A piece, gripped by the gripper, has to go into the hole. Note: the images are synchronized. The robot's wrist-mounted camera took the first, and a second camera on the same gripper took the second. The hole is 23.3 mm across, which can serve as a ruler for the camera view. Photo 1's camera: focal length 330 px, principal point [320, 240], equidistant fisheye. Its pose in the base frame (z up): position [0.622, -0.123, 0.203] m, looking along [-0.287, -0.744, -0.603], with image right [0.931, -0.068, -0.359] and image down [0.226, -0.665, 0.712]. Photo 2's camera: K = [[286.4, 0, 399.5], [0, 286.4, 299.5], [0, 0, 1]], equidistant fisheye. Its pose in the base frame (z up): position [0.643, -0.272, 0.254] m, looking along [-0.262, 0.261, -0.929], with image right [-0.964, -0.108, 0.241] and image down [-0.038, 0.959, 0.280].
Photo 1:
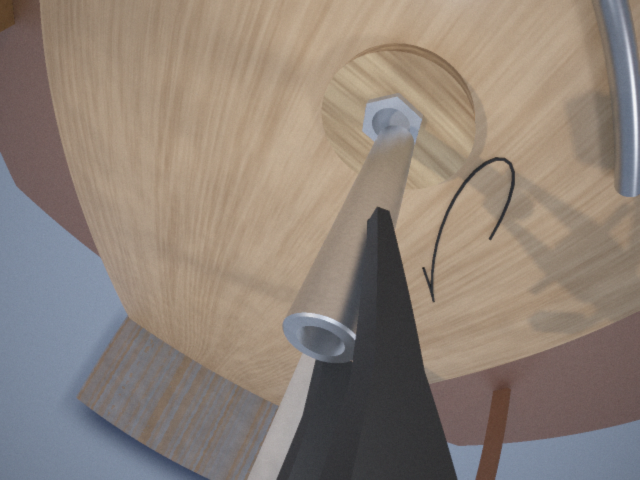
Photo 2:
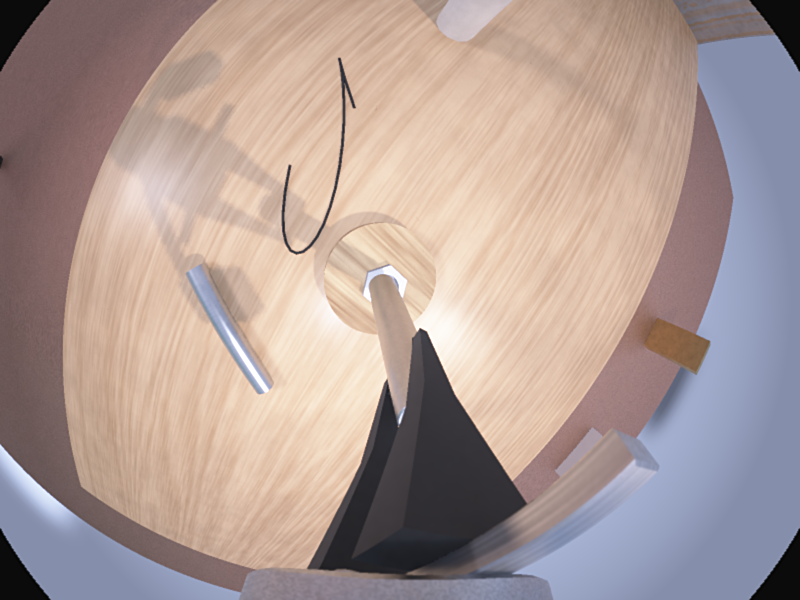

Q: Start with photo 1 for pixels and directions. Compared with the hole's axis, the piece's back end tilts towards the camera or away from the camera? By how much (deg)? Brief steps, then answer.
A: If it were straight, the piece would be seen about 32° from end-on
It's seen about 23° from end-on
Its back end leans 32 - 23 = 9° towards the camera, so its leading end points away from the camera
So: towards, 9°
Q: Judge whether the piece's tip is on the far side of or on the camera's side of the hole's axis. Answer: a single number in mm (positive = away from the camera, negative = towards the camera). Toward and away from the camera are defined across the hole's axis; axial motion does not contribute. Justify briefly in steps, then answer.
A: Photo 1: leading end at [395, 143], hole at [390, 125]
Photo 2: leading end at [382, 287], hole at [385, 287]
Let g be the gap along the axis, d the offset away from photo 1's camera, and s the offset to the right in photo 1
s ≈ 6.3 mm
In photo 1 it looks 8.3 mm out along the axis: 0.49 g + 0.87 d - 0.03 s = 8.3
In photo 2 it looks -2.0 mm out along the axis: 0.31 g - 0.5 d - 0.81 s = -2.0
Solving: g = 13.5 mm, d = 2.2 mm
So: +2.2
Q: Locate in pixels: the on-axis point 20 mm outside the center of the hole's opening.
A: [383, 141]
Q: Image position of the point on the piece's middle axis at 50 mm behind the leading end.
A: [380, 184]
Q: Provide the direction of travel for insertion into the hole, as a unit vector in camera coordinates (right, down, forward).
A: [0.36, -0.71, 0.60]
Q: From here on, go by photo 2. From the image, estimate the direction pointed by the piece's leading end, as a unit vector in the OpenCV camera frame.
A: [-0.18, -0.42, 0.89]
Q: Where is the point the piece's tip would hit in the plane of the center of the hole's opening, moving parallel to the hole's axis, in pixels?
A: [379, 283]
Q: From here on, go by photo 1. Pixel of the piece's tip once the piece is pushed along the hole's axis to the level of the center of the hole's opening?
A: [399, 132]
